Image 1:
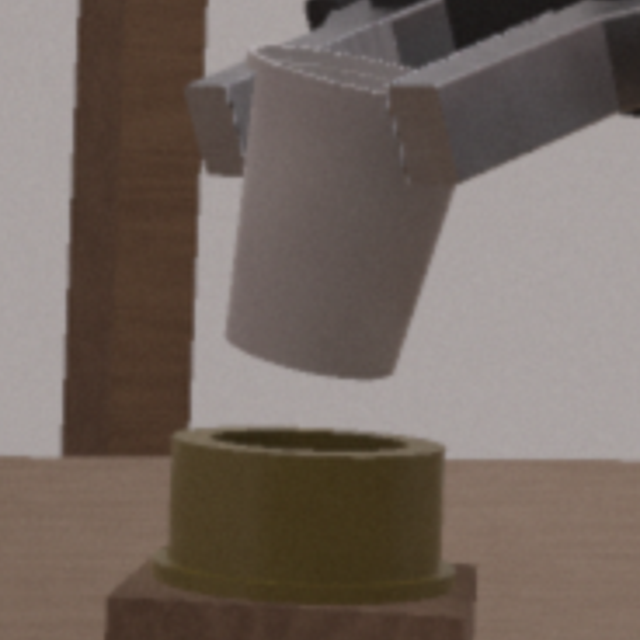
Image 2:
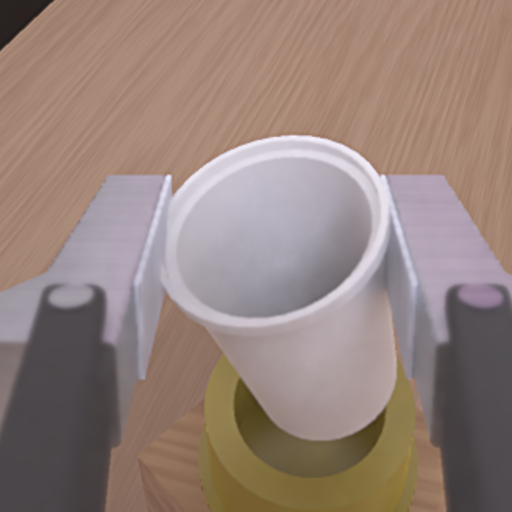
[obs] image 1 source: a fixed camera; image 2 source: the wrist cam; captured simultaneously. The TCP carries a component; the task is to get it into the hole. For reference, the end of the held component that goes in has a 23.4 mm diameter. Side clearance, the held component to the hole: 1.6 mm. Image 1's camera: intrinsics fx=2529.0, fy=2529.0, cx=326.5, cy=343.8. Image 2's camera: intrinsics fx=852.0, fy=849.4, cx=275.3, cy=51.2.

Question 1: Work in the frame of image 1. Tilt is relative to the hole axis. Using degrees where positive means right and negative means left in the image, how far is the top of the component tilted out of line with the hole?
9.7°
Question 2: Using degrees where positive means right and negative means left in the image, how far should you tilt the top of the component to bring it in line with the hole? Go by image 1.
-9.7°
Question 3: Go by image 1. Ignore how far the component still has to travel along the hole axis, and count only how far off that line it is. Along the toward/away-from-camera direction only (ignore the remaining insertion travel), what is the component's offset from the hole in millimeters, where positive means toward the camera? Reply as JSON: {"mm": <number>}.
{"mm": -3}
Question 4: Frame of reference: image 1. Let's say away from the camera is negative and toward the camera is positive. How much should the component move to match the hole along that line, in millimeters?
+3 mm
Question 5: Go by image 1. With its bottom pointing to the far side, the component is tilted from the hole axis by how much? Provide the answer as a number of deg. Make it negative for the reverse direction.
9.8
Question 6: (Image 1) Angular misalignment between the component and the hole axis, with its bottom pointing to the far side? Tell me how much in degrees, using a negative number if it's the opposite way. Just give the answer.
9.8
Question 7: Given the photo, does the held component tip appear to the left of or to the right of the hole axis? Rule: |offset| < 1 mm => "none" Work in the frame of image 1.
none
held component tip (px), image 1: (309, 352)
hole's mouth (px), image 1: (309, 440)
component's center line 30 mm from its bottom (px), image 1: (357, 135)
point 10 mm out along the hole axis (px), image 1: (312, 365)
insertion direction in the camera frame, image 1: [-0.04, 1.00, 0.06]
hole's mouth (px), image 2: (309, 401)
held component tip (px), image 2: (326, 370)
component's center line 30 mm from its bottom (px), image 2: (283, 258)
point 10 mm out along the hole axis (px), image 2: (310, 368)
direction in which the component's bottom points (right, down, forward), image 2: [0.24, 0.76, 0.60]
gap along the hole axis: 0.012 m
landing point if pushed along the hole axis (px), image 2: (323, 409)
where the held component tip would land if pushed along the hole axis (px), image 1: (306, 438)
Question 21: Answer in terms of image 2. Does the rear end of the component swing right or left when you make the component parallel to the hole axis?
right
